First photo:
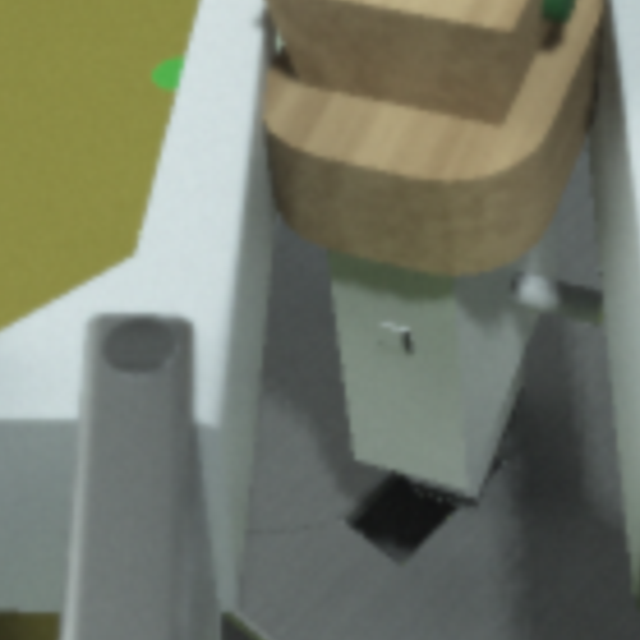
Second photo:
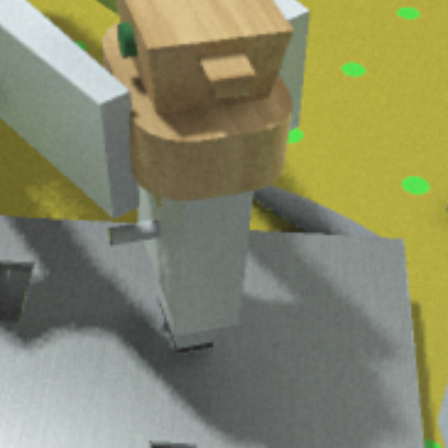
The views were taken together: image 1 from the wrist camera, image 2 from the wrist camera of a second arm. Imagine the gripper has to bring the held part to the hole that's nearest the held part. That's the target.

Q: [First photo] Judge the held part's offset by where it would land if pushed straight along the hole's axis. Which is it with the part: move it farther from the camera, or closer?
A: Move it closer to the camera, 5 mm.
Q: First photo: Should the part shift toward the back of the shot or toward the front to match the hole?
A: Toward the front
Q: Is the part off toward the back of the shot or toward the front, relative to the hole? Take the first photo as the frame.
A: Toward the back
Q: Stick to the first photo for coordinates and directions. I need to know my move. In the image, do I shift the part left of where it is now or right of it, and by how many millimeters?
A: Left of it, 5 mm
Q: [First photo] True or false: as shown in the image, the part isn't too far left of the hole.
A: True
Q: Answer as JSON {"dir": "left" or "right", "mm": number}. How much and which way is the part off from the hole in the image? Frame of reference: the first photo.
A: {"dir": "right", "mm": 5}
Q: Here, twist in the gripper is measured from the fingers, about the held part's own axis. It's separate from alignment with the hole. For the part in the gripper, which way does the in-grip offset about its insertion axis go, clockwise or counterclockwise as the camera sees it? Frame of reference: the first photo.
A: clockwise
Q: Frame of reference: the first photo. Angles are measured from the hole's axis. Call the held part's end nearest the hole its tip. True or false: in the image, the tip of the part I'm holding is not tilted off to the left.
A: True
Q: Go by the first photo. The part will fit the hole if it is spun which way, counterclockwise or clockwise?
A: clockwise
